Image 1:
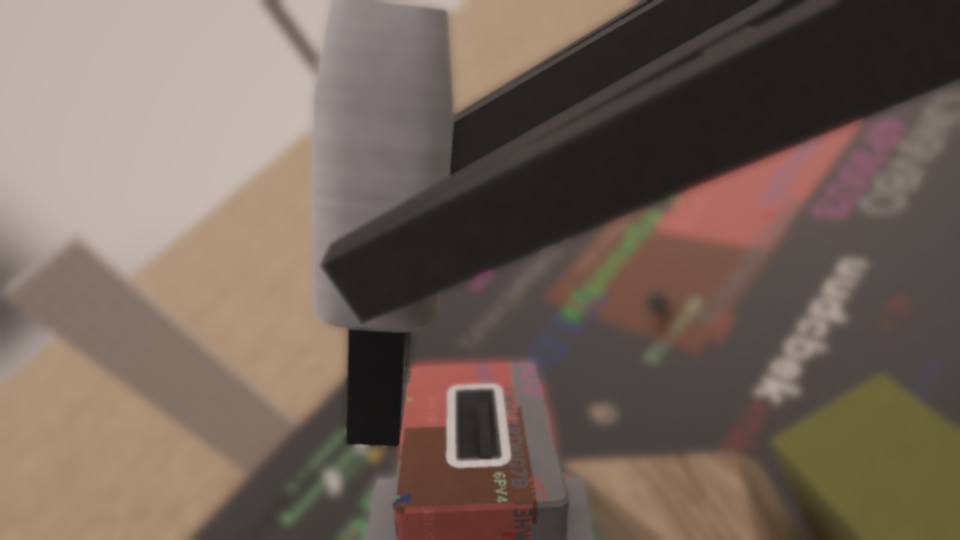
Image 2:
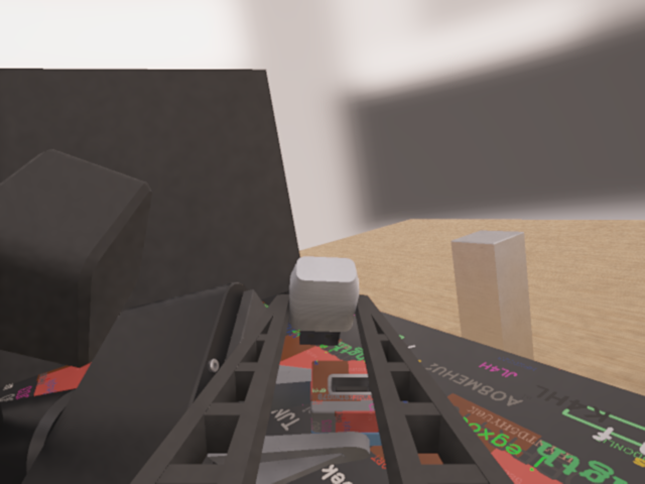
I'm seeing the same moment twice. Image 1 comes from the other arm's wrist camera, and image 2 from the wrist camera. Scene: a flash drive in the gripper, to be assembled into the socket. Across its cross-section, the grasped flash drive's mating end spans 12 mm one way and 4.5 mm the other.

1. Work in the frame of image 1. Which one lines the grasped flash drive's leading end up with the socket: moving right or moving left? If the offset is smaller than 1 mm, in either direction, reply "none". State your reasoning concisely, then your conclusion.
Tip at (380, 405), socket at (476, 421)
Gap along the axis ≈ 10.5 mm
Pushed straight in, it lands at (389, 491)
Its miss has a component of 90.7 px left
Scale that way ≈ 9.3 px/mm
Offset = 90.7 / 9.3 = 9.8 mm
Final answer: Right
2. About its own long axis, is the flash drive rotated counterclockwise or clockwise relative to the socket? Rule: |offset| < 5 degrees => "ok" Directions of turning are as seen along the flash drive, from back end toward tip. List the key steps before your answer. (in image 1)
Across its tip, its midline runs from (355, 404) to (405, 407)
Matched to the socket, that would run from (355, 404) to (405, 407)
So it's rolled about 0°
Final answer: ok
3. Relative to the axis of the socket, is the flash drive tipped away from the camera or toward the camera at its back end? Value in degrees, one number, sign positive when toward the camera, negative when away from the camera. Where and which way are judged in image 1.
-3
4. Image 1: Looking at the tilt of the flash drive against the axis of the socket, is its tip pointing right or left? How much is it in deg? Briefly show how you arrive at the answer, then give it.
Tip at (380, 405)
30 mm back along its center line: (394, 64)
If it were straight, that would be at (345, 64)
The difference has a component of 47.7 px right
At about 13.83 px/mm, that's 47.7 / 13.83 = 3.4 mm
Its back end leans asin(3.4 / 30) = 7° that way, so its tip points left
Final answer: Left, 7 degrees
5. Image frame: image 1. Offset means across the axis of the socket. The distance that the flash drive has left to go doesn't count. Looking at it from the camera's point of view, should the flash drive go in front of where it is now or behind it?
behind
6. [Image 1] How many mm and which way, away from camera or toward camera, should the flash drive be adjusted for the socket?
9.4 mm away from the camera.
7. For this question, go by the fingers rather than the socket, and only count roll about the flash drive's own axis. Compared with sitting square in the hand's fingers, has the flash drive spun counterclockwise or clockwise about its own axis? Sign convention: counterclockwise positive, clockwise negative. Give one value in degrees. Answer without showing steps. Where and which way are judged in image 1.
0
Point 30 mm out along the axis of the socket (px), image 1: (471, 169)
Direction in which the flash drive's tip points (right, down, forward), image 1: [-0.09, 0.94, 0.34]
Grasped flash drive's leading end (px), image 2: (318, 339)
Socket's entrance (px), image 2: (351, 384)
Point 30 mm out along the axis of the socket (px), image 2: (357, 322)
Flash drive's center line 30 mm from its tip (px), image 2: (325, 278)
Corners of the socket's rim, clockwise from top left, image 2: (331, 377), (370, 377), (372, 392), (331, 392)
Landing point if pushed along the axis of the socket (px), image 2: (319, 358)
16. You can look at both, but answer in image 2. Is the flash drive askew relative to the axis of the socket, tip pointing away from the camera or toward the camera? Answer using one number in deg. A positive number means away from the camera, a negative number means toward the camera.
6
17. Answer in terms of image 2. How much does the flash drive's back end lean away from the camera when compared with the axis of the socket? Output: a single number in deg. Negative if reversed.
-6
